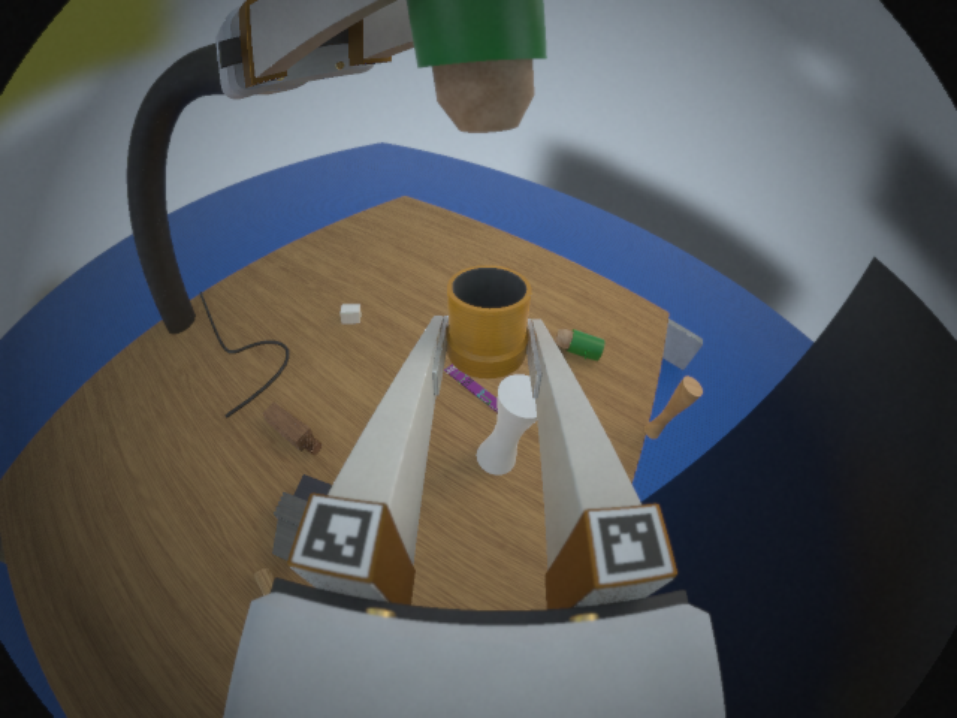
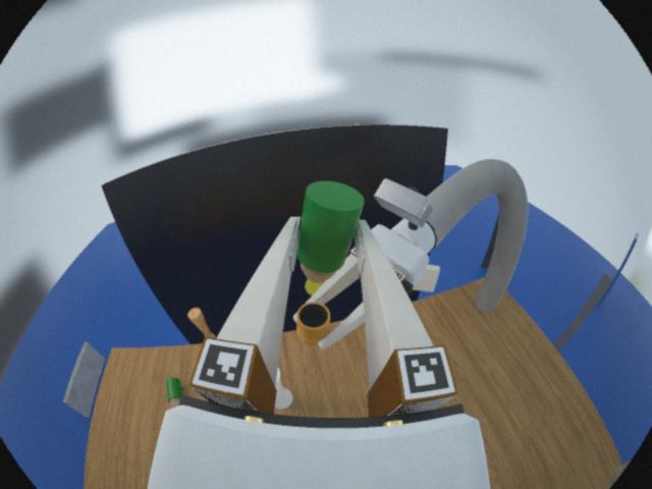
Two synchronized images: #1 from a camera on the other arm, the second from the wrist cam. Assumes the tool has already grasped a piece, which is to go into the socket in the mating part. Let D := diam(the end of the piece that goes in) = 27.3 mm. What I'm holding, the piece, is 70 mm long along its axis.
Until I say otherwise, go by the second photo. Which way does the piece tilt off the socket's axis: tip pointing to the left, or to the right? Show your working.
Tip at (317, 274)
50 mm back along its center line: (329, 222)
If it were straight, that would be at (317, 220)
The difference has a component of 11.2 px to the right
At about 1.58 px/mm, that's 11.2 / 1.58 = 7.1 mm
Its tail end leans asin(7.1 / 50) = 8° that way, so its tip points to the left
Answer: left

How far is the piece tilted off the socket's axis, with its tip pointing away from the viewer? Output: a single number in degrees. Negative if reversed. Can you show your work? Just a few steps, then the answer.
If it were straight, the piece would be seen about 42° from end-on
It's seen about 42° from end-on
Its tail end leans 42 - 42 = 0°
Answer: 0
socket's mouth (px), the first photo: (489, 286)
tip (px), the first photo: (488, 126)
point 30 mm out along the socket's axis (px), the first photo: (492, 212)
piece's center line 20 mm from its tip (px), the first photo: (482, 62)
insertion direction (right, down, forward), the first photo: [-0.01, 0.68, 0.73]
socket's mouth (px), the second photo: (313, 315)
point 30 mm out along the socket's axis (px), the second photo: (313, 297)
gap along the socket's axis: 59.6 mm
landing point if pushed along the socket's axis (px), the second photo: (316, 315)
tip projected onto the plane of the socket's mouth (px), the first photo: (484, 289)
